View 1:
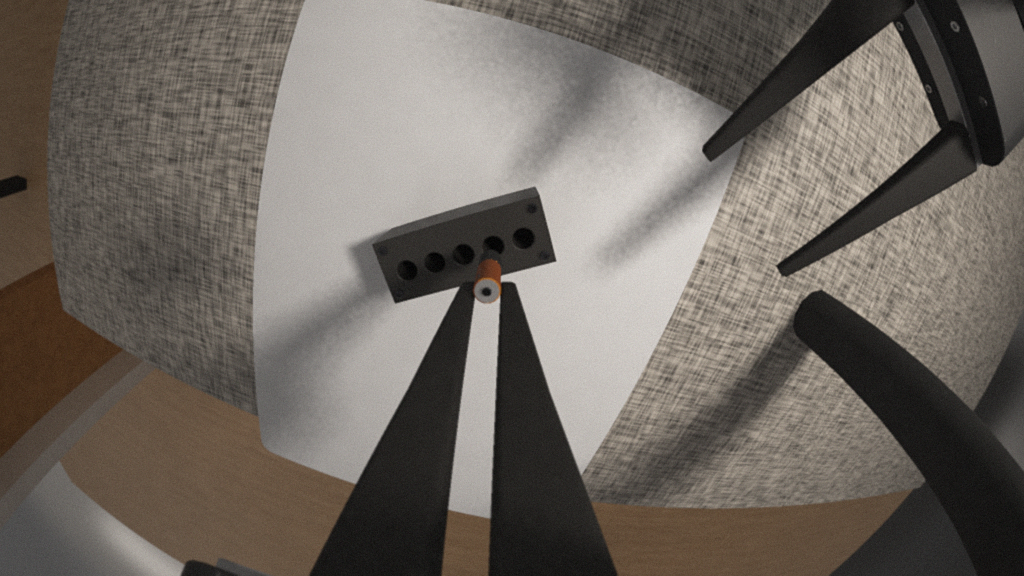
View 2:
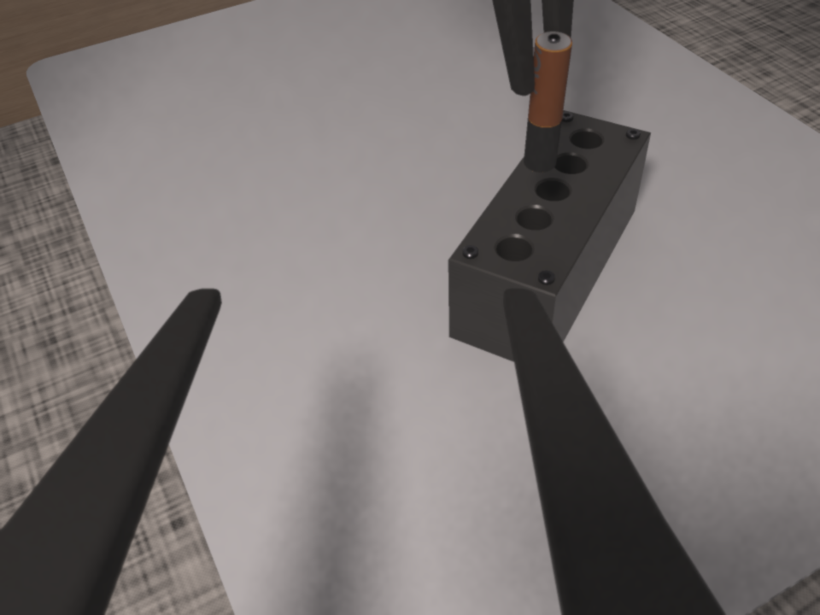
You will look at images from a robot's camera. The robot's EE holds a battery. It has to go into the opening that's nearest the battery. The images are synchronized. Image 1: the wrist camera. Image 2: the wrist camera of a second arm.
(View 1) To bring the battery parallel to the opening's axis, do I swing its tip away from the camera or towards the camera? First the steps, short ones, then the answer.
If it were straight, the battery would be seen about 18° from end-on
It's seen about 16° from end-on
Its rear end leans 18 - 16 = 2° towards the camera, so its tip points away from the camera
=> Towards
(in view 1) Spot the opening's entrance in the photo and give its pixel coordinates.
(492, 247)
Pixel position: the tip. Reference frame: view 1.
(490, 259)
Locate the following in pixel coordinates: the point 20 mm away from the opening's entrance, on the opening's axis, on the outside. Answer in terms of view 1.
(491, 258)
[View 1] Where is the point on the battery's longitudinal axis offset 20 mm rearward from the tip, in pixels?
(489, 272)
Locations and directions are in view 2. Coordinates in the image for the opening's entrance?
(534, 217)
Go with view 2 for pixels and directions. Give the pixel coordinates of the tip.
(539, 162)
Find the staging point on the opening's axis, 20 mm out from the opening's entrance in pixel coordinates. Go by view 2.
(538, 170)
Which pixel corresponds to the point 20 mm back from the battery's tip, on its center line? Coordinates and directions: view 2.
(545, 111)
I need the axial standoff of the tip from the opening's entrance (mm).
23.3
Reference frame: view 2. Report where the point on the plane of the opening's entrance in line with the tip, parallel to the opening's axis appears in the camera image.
(534, 217)
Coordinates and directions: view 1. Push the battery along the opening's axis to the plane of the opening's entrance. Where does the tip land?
(492, 246)
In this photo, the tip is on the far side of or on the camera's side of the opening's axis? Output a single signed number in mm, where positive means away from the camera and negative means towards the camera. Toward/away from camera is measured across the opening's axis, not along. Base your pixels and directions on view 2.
0.0
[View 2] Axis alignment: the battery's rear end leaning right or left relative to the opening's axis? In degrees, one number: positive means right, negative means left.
+1
